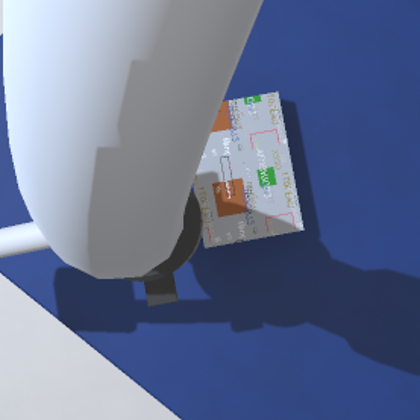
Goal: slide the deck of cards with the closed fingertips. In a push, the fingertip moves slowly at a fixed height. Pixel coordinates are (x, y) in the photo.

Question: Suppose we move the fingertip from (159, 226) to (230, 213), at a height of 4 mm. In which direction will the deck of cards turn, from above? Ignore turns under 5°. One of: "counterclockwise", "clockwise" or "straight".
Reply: counterclockwise
